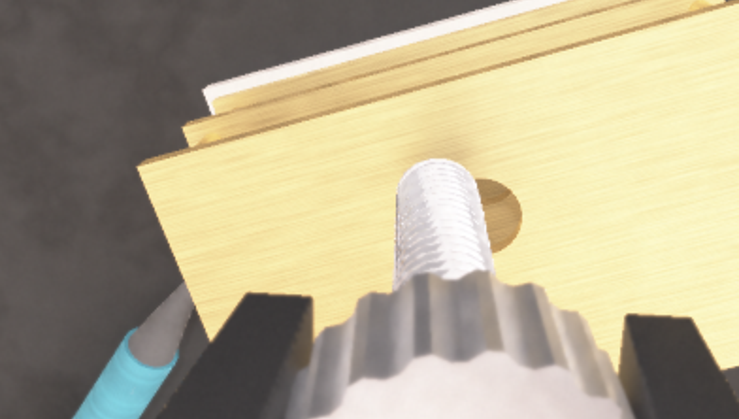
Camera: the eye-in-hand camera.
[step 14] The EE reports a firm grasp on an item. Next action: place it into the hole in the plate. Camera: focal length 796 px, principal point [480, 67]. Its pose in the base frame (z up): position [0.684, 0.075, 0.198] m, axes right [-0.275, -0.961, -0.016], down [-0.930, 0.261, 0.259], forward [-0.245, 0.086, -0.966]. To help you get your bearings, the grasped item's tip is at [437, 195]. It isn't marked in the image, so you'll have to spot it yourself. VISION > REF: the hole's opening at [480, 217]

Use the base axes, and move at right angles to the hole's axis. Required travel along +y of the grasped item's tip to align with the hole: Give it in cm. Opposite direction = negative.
-0.6
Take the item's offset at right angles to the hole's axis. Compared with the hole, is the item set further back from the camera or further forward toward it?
Further forward
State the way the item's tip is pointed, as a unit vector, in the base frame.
[0.04, 0.10, -0.99]
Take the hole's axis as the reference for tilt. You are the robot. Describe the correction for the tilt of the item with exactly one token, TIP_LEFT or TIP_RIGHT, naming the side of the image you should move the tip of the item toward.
TIP_RIGHT
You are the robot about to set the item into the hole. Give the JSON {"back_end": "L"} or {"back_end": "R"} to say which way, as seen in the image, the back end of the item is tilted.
{"back_end": "R"}
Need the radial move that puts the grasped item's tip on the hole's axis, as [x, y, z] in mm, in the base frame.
[-9.8, -5.6, 0.0]
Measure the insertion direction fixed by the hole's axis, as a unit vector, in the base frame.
[0.00, 0.00, -1.00]
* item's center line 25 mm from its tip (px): [442, 260]
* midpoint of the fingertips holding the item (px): [464, 386]
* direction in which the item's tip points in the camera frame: [-0.09, -0.26, 0.96]
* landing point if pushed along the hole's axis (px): [439, 180]
